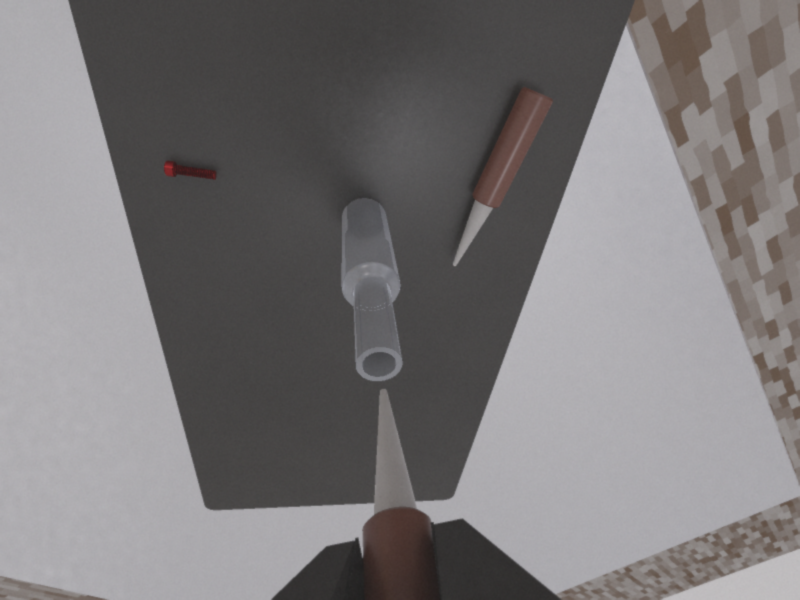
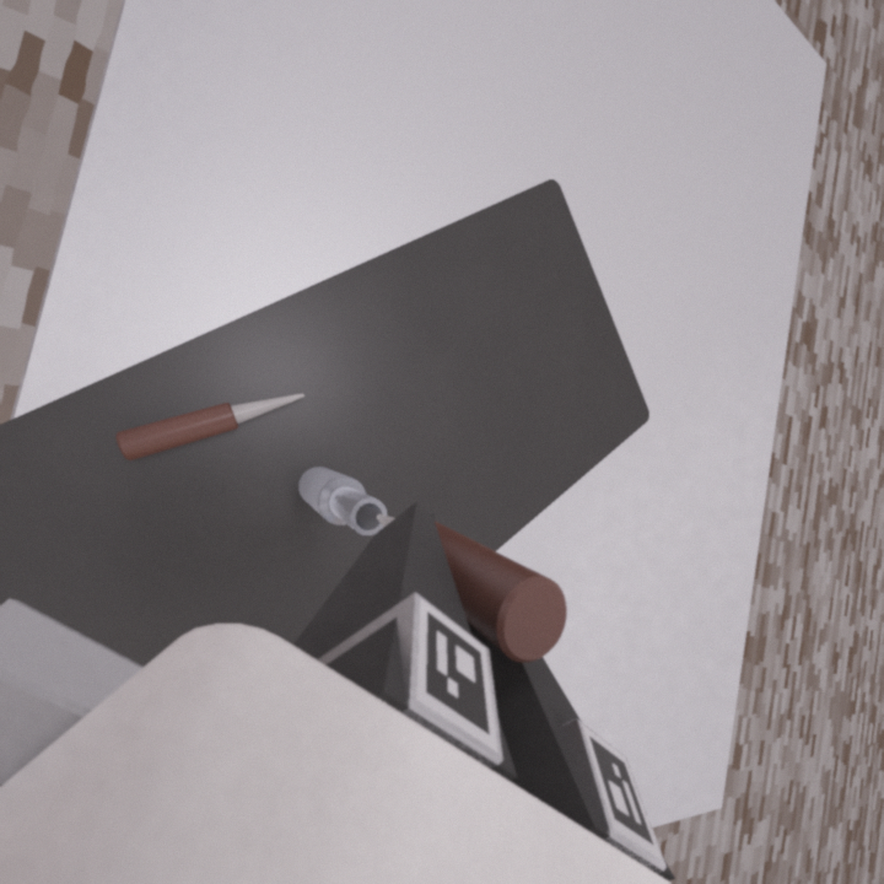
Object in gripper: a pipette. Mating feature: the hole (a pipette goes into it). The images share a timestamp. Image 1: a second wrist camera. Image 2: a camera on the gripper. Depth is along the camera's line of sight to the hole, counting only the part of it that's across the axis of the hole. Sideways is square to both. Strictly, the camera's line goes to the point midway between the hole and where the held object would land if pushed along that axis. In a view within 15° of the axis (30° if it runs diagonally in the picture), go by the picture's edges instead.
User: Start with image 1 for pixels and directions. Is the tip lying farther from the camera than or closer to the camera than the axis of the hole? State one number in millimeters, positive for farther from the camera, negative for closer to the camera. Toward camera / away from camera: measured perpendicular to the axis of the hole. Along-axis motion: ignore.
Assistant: 2

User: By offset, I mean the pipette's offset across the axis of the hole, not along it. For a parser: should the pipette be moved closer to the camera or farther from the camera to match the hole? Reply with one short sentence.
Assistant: It should be moved closer to the camera.

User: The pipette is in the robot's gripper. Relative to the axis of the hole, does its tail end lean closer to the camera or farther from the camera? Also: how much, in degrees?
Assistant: 1.3° closer
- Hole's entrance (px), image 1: x=379, y=364
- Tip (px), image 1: x=383, y=391
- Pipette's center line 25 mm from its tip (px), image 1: x=390, y=457
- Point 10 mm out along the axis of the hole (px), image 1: x=381, y=386
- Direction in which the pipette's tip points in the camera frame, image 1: [-0.11, -0.56, 0.82]
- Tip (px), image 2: x=379, y=516
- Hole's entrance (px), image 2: x=369, y=516
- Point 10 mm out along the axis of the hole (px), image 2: x=376, y=521
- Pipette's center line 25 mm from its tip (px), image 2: x=400, y=530
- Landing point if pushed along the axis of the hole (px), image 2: x=372, y=512
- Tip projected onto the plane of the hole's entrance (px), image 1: x=381, y=368

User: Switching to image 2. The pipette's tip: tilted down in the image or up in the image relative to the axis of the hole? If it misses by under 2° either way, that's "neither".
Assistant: neither

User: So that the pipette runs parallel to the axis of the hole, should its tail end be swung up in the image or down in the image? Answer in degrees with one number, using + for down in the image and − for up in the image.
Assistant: -1.4
